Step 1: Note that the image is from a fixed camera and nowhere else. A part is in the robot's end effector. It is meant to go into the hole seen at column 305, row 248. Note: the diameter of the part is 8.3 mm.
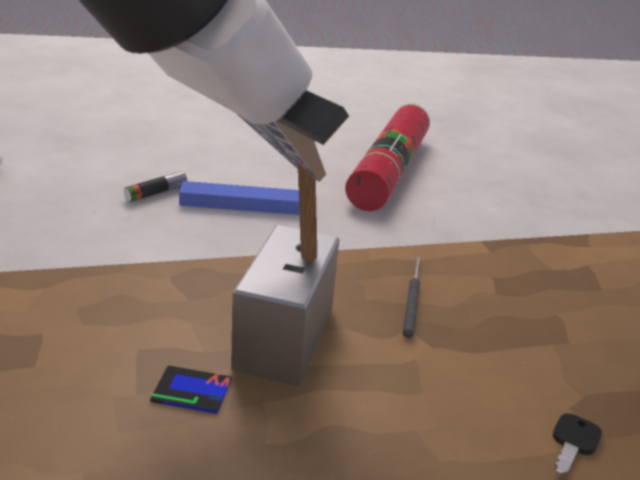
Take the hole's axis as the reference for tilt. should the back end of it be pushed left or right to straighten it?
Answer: right
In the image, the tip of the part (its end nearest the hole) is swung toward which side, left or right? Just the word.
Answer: right
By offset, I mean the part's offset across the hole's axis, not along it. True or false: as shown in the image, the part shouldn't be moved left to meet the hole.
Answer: False
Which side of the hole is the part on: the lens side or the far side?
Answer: the lens side
